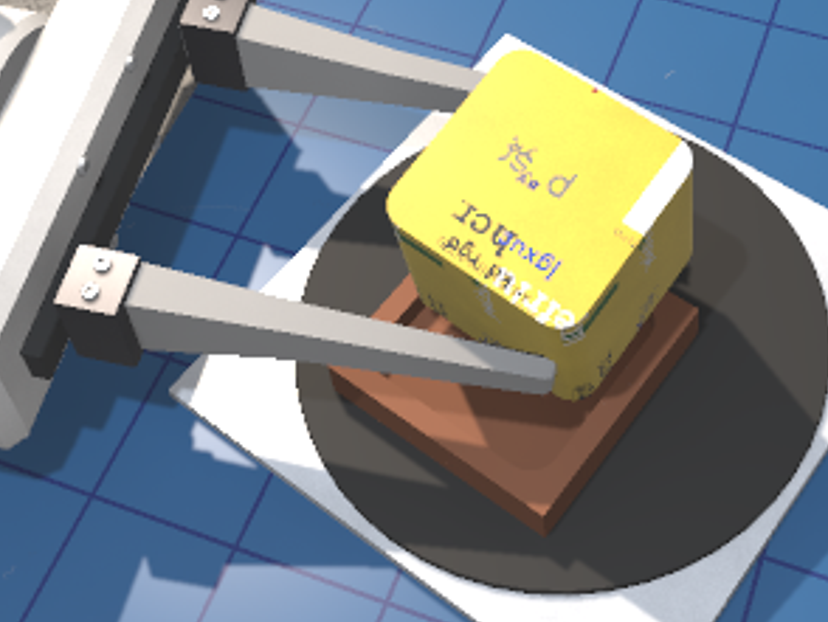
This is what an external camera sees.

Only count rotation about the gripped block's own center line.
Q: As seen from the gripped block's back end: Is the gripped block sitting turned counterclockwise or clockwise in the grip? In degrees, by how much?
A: clockwise, 24°
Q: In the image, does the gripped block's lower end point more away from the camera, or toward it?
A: away
